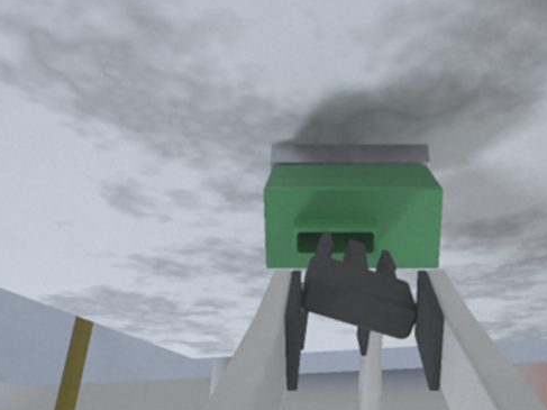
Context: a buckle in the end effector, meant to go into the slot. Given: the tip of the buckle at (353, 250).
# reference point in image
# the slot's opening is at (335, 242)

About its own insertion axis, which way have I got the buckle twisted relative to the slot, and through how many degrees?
Clockwise, through 18 degrees.
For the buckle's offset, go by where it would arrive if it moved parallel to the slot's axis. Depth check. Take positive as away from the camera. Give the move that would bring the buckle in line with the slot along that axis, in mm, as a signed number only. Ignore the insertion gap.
-1.2
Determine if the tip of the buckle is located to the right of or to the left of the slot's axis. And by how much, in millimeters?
Right, 5.9 mm
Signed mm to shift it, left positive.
5.9 mm
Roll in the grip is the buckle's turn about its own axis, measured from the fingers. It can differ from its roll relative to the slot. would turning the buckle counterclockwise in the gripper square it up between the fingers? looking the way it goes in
yes
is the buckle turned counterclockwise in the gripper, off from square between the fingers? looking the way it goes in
no
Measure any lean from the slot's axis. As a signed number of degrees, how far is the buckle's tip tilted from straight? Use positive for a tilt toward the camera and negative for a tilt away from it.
-3°
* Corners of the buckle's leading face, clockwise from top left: (323, 230), (389, 251), (382, 270), (317, 250)
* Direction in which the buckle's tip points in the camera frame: [0.00, -0.22, 0.98]
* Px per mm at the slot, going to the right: 2.9
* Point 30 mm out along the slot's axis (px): (336, 283)
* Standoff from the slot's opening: 4.7 mm
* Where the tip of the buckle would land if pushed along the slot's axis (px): (353, 245)
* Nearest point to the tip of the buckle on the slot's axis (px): (335, 248)
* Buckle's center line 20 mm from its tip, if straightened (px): (356, 277)
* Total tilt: 3°
